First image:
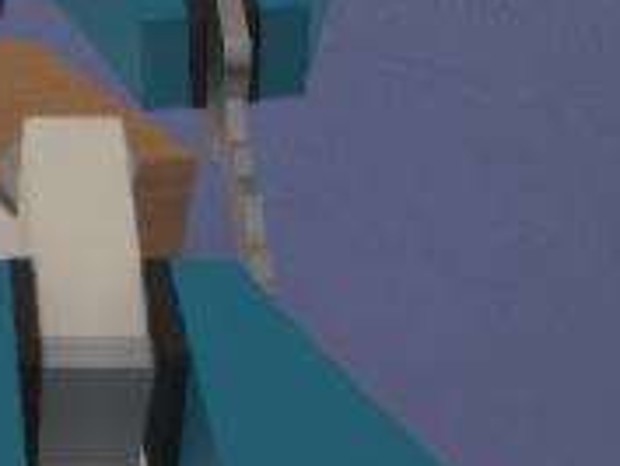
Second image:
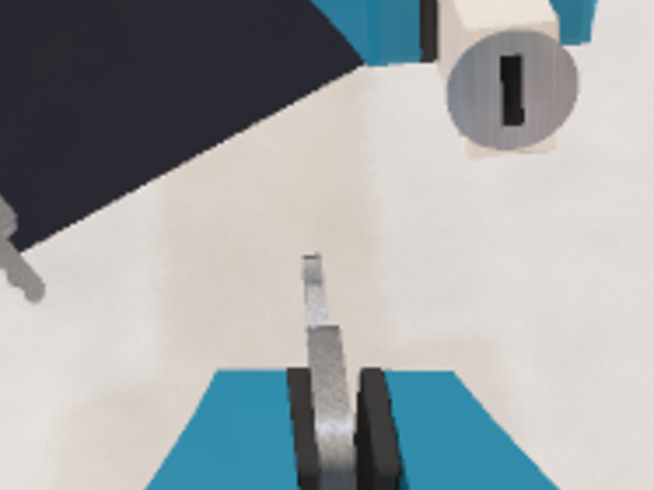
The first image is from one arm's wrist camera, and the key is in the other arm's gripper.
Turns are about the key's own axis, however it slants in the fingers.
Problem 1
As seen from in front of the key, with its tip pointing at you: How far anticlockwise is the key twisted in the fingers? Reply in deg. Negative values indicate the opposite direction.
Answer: -6

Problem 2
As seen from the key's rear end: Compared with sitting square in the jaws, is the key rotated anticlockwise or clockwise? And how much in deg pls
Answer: anticlockwise, 6 degrees
